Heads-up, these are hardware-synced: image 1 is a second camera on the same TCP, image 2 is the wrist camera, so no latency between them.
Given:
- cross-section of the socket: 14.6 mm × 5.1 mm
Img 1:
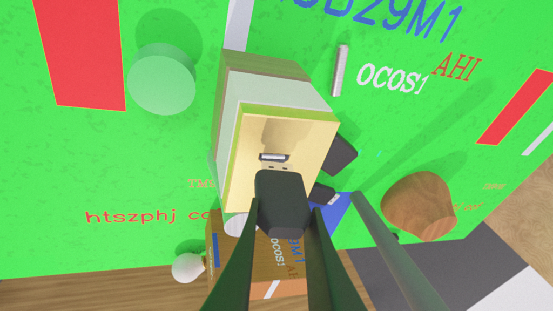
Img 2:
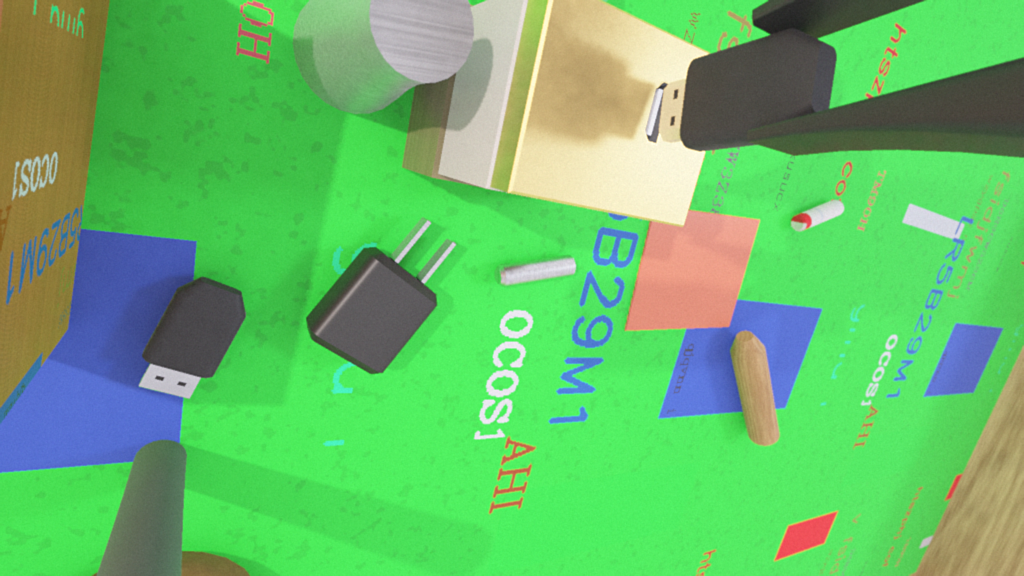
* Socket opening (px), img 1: [274, 158]
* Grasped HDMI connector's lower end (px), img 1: [276, 165]
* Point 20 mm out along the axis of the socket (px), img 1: [285, 188]
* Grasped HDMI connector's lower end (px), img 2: [666, 112]
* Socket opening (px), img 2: [657, 112]
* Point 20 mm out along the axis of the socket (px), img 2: [722, 113]
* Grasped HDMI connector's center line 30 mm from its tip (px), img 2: [785, 87]
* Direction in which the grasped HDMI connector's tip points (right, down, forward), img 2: [-0.51, -0.14, 0.85]
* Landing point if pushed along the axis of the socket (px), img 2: [654, 112]
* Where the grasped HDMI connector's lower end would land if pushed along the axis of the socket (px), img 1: [273, 159]
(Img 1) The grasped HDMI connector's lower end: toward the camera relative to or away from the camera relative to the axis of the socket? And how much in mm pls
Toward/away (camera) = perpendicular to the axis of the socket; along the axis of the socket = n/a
Away, 0.8 mm
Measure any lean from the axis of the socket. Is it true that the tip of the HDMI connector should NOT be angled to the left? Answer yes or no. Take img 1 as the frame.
no
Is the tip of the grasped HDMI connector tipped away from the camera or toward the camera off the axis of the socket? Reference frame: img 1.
Away
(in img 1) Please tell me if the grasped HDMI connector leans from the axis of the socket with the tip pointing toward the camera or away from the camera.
Away
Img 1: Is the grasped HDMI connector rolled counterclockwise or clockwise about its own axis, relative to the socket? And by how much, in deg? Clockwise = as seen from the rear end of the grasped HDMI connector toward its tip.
Counterclockwise, 3°
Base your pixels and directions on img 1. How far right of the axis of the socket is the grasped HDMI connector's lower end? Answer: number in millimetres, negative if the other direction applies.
-0.2
